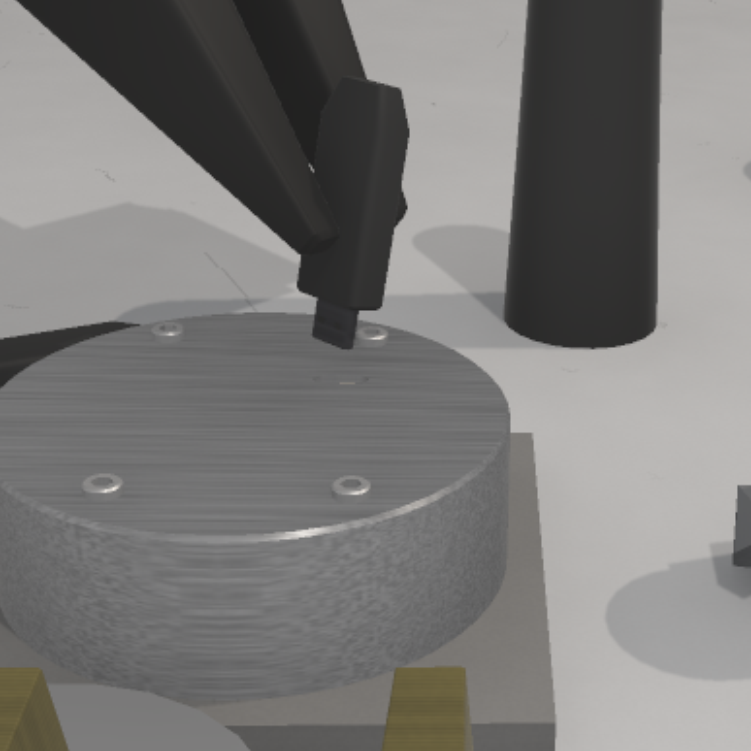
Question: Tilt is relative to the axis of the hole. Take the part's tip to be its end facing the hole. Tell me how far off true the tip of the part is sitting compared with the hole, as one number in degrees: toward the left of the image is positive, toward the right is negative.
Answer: 10°
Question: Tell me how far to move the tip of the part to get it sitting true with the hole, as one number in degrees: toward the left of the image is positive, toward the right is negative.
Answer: -10°
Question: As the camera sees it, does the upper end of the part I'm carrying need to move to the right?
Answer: No
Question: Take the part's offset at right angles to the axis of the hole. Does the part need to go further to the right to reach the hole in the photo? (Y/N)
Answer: Y
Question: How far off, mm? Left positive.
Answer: 1 mm
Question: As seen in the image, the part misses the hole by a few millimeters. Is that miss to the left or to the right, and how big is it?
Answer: To the left, 1 mm
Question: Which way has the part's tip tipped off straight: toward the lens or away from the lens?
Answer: Toward the lens, by 10°.
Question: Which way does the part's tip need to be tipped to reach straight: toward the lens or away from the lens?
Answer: Away from the lens, by 10°.
